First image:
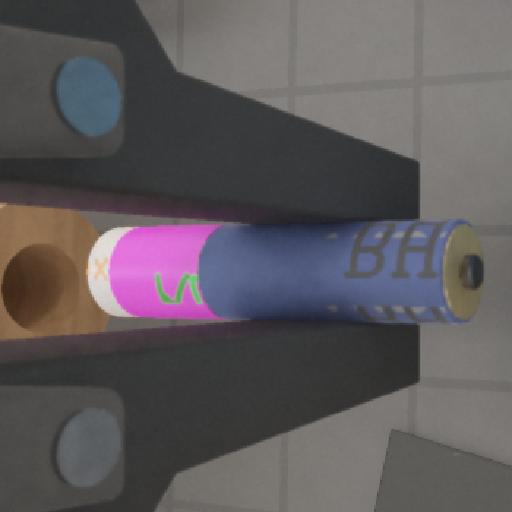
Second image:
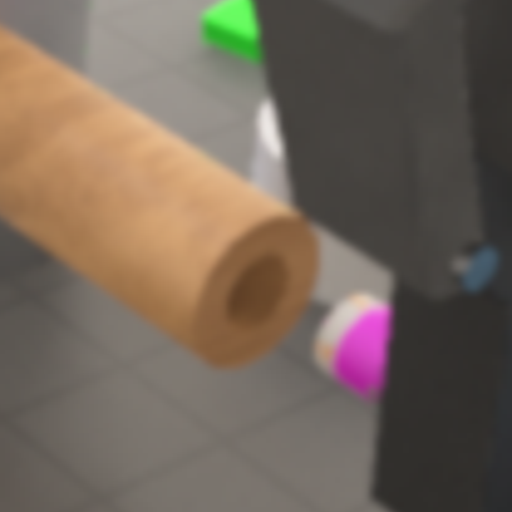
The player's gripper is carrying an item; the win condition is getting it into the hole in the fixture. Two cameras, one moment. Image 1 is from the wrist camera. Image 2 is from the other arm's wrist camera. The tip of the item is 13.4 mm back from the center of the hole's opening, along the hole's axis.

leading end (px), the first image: (121, 272)
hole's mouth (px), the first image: (42, 287)
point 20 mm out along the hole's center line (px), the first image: (172, 288)
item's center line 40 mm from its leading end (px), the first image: (429, 272)
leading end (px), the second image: (344, 331)
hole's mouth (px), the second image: (257, 293)
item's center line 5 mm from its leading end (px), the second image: (373, 351)
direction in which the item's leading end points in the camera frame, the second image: [-0.66, -0.49, 0.58]
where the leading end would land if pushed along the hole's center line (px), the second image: (269, 282)
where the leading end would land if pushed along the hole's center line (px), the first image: (36, 272)
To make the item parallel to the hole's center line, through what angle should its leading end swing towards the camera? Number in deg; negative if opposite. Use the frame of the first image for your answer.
0
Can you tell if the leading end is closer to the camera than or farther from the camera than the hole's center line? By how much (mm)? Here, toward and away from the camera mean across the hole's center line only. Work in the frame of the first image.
closer, 1 mm
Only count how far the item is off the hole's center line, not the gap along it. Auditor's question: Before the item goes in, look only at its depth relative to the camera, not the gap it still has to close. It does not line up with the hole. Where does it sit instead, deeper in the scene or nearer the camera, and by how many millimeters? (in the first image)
Nearer the camera, 1 mm
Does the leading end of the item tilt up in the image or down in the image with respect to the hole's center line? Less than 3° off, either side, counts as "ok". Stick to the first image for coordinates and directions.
ok
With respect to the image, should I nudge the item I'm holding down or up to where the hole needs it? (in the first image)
down
